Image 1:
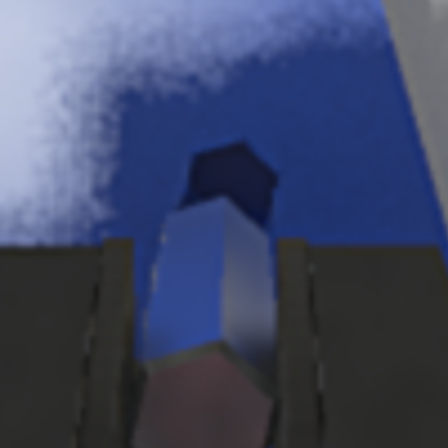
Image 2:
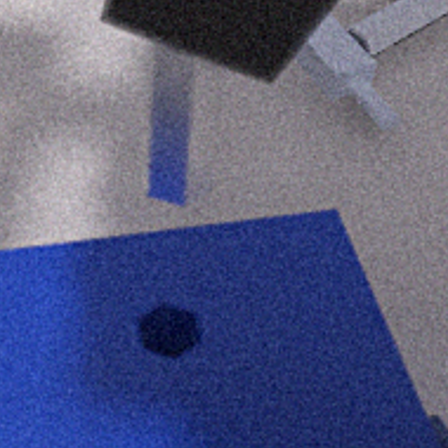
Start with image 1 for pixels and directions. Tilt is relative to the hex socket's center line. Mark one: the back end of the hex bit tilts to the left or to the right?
right
